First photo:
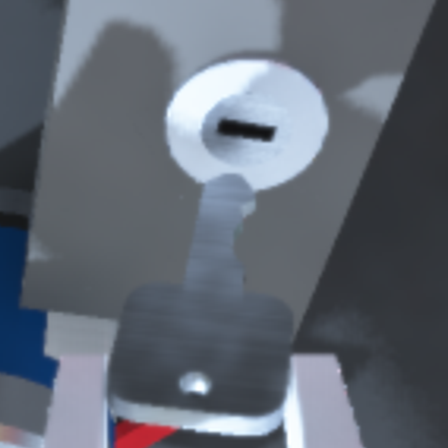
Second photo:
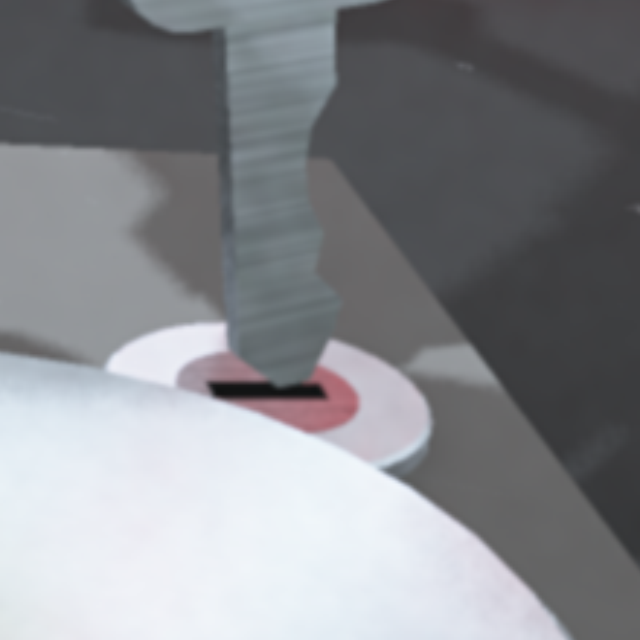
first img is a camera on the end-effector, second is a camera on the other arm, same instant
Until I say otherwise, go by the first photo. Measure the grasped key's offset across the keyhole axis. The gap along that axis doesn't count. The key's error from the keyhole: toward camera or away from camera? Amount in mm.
Away from camera, 6.2 mm.

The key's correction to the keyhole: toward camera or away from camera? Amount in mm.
Toward camera, 6.2 mm.

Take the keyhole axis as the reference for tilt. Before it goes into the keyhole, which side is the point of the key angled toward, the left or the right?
It's angled toward the right.

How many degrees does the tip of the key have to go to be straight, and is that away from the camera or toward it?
4°, toward the camera

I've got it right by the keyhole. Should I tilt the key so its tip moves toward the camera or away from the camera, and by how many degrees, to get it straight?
Tip toward the camera, 4°

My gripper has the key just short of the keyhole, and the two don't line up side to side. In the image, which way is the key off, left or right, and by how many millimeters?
Left, 2.8 mm

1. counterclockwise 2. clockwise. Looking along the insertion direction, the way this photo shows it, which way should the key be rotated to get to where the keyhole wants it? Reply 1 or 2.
2

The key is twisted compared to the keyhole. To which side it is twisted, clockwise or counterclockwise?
Counterclockwise

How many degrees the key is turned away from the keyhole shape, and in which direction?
11° counterclockwise
